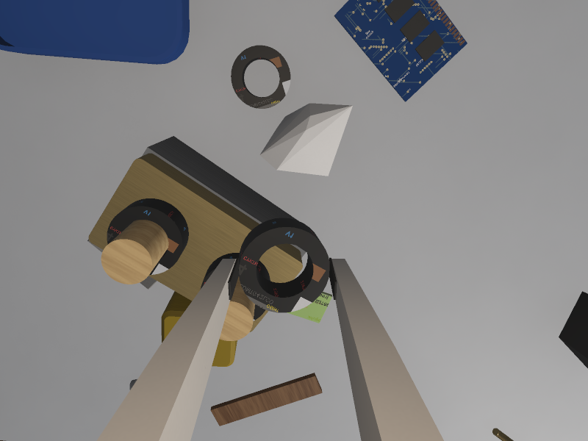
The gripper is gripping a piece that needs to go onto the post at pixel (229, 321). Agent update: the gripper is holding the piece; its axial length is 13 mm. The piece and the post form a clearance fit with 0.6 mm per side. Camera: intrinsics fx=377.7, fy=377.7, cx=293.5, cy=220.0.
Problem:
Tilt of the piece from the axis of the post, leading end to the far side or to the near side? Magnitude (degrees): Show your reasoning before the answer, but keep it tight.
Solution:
If it were straight, the piece would be seen about 25° from end-on
It's seen about 21° from end-on
Its tail end leans 25 - 21 = 4° to the near side, so its leading end points to the far side
=> 4° to the far side
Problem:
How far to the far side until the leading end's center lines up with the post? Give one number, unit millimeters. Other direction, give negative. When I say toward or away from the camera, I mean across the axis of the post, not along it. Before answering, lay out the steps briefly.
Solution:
Leading end at (281,258), post at (229,321)
Gap along the axis ≈ 2.0 mm
Pushed straight on, it lands at (281,256)
Its miss has a component of 70.0 px to the near side
Scale that way ≈ 2.16 px/mm
Offset = 70.0 / 2.16 = 32.4 mm
=> 32.4
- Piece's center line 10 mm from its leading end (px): (284,267)
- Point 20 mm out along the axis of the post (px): (223,352)
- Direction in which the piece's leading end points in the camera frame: [-0.13, -0.25, 0.96]
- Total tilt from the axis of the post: 7°
